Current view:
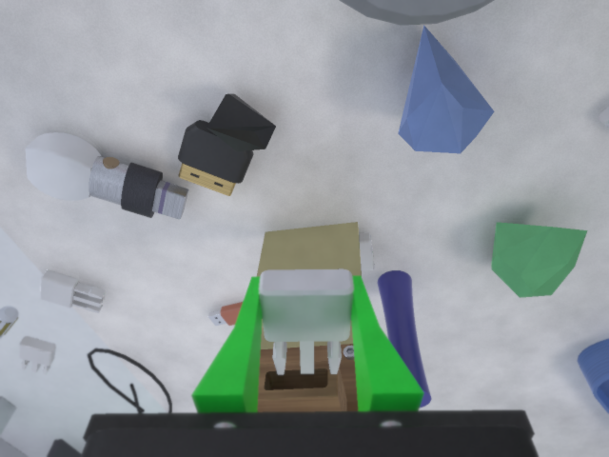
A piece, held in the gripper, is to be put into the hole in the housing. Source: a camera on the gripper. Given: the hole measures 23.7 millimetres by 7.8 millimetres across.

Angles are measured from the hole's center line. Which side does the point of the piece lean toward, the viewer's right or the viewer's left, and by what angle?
The viewer's left, 9°
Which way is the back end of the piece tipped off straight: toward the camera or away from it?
The back end is tipped toward the camera.
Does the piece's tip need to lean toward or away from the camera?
It needs to lean toward the camera.
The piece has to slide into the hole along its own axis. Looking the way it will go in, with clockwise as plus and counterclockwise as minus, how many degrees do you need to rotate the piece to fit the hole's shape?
+3°
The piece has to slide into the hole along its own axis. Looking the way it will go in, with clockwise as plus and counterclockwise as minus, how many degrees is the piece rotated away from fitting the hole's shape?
-3°
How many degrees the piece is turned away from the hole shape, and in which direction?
3° counterclockwise
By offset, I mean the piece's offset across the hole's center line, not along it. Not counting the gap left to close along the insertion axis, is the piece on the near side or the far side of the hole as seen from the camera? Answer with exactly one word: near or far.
near
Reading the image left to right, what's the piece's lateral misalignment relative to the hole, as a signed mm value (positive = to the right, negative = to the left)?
+5.4 mm
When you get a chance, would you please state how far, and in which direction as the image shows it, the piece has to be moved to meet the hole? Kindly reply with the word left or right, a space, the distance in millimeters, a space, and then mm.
left 5.4 mm
